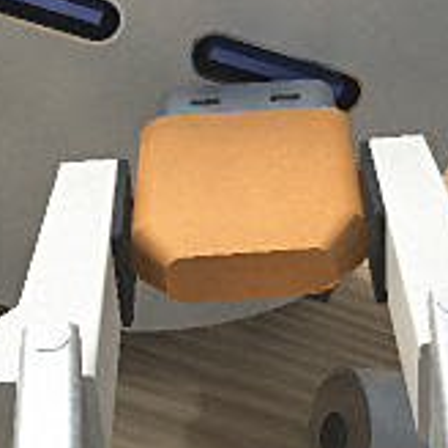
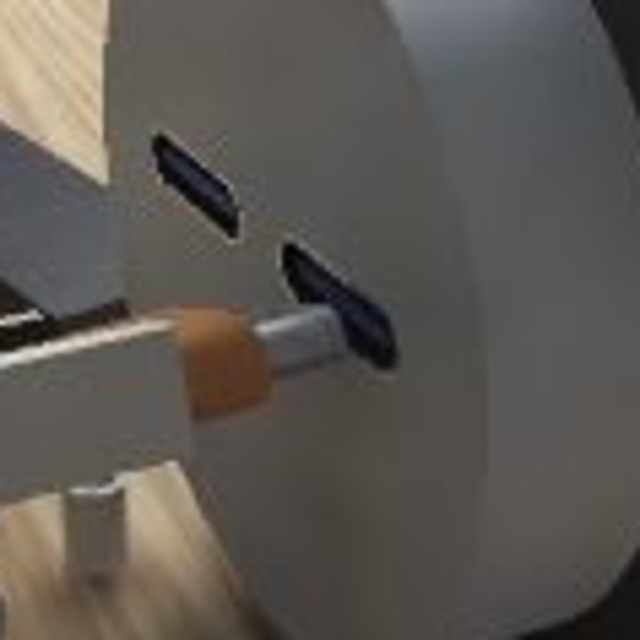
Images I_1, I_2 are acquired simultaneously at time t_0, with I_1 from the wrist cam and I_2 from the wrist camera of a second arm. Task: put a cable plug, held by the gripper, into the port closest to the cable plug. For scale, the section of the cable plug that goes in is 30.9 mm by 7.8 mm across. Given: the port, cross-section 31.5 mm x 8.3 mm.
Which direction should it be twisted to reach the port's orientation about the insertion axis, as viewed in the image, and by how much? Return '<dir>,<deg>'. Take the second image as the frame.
clockwise,23.5

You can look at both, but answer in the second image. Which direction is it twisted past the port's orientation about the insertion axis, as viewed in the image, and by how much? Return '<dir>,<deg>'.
counterclockwise,23.5

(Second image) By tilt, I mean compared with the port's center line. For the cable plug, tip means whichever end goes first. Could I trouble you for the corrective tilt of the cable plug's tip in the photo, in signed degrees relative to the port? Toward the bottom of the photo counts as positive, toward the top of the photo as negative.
+2.7°

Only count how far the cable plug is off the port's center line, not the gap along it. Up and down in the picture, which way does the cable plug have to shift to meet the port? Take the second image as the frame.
Up

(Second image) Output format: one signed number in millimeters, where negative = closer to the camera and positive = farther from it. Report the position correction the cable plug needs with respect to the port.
-6.2

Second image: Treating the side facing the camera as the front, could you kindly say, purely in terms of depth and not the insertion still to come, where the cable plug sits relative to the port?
Behind it
